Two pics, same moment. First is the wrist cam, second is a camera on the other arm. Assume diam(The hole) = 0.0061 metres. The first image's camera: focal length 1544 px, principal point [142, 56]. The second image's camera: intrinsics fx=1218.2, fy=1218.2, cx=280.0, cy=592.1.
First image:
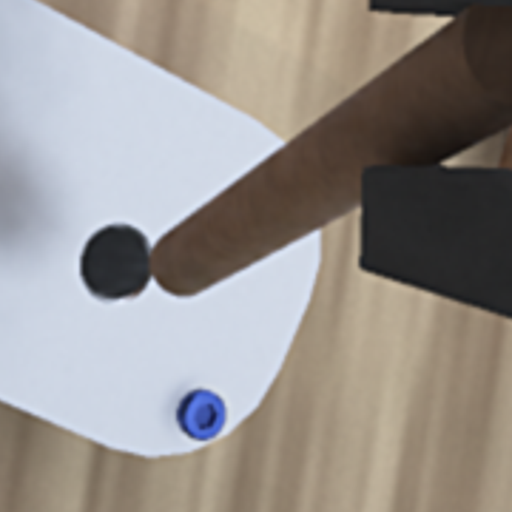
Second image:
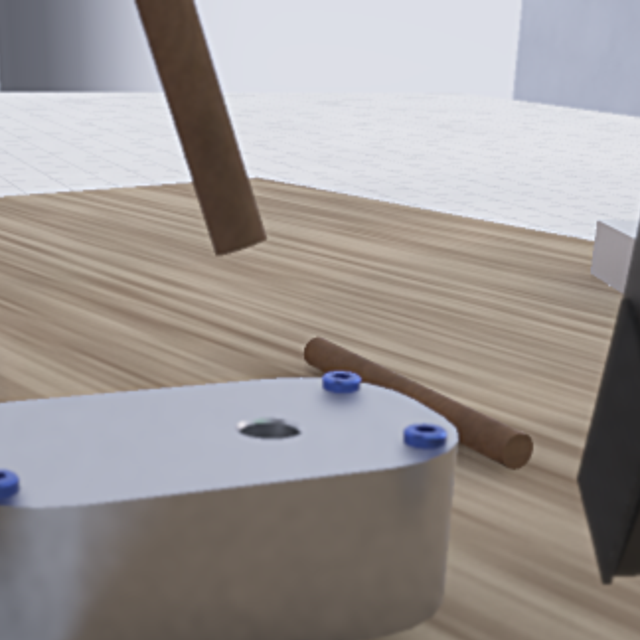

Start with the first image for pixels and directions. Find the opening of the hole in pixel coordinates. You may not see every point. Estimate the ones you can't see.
[117, 263]
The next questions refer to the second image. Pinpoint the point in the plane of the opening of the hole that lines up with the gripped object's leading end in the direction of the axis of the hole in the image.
[239, 427]
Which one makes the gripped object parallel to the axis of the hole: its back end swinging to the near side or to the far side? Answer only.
Near side
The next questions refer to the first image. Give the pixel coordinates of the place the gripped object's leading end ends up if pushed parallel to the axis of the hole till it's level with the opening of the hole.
[96, 237]
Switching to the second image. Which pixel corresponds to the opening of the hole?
[269, 428]
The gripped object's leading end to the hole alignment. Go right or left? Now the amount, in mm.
Right, 2.9 mm
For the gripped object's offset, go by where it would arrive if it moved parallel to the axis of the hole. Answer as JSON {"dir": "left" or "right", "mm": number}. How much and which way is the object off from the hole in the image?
{"dir": "left", "mm": 2.9}
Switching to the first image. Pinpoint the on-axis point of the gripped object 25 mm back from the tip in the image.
[288, 196]
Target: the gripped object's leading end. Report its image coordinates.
[182, 263]
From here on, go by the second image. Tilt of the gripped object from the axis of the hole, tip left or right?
Right
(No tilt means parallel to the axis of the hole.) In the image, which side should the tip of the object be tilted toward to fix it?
Left
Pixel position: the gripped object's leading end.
[241, 247]
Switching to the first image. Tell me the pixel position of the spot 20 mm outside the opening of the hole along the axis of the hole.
[222, 298]
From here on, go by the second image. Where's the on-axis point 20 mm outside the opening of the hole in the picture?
[274, 216]
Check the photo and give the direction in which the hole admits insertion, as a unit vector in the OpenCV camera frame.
[-0.02, 0.90, 0.43]
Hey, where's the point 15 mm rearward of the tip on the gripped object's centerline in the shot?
[188, 77]
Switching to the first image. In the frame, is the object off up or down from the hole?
up
